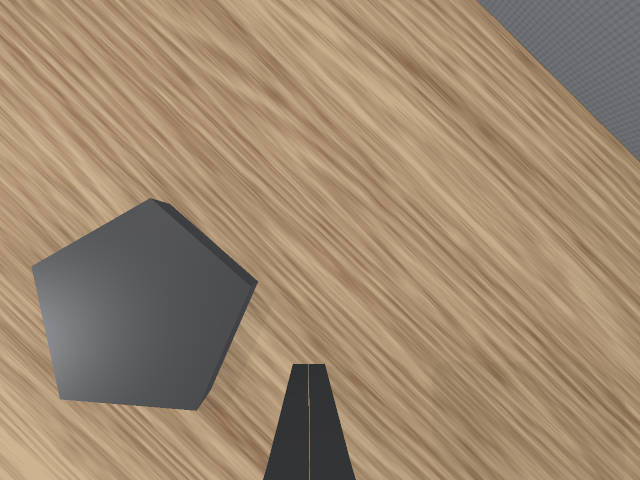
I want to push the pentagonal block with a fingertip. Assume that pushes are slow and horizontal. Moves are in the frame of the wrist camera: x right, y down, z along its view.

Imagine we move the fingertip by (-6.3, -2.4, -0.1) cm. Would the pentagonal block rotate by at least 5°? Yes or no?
No

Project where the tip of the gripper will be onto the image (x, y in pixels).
(146, 310)

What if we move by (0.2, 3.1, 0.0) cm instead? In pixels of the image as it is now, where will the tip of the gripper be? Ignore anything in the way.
(314, 452)
